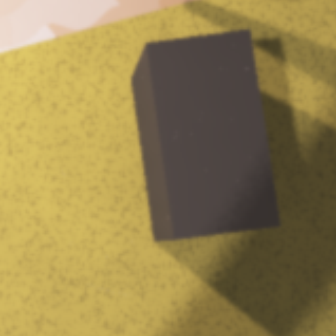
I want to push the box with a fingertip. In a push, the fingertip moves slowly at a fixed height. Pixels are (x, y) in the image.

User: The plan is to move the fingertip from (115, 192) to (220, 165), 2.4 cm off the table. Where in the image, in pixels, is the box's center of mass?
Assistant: (197, 144)

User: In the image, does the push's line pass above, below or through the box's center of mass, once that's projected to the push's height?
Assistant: Below it

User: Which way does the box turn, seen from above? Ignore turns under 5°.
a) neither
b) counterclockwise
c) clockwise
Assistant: b
